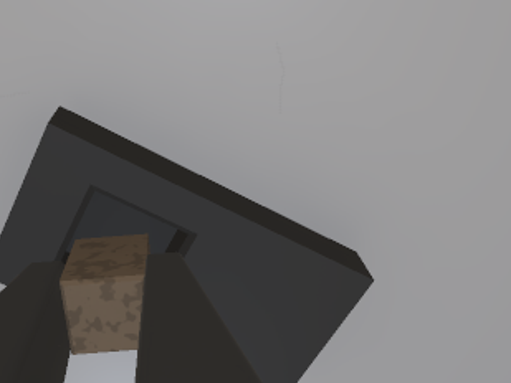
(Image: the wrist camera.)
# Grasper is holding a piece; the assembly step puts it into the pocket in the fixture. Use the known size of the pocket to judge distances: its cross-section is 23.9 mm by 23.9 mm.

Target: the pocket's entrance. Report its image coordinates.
[120, 257]
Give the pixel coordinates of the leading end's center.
[116, 268]
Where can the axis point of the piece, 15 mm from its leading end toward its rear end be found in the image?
[110, 296]
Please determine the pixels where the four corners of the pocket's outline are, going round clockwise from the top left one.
[94, 193], [188, 237], [143, 314], [53, 276]
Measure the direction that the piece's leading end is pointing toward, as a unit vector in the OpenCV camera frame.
[-0.03, -0.39, 0.92]
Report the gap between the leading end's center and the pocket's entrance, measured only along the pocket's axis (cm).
0.29
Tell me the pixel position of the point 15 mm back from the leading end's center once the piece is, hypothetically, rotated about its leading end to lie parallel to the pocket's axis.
[110, 301]
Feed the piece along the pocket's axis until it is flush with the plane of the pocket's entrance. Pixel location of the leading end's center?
[117, 262]
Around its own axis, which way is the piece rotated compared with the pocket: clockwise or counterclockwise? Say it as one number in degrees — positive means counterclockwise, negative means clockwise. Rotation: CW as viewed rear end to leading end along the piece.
32
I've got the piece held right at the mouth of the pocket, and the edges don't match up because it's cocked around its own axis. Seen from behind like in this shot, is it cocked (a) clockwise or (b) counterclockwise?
b
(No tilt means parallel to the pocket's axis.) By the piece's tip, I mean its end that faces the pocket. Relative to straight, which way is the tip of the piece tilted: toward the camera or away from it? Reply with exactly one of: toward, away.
away
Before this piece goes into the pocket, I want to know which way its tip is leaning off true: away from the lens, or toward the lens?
Away from the lens
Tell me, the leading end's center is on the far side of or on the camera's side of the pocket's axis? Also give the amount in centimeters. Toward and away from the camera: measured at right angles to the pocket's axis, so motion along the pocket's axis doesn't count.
0.16 cm to the far side
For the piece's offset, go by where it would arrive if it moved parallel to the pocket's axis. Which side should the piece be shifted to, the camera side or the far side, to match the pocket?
The camera side, 1.6 mm.
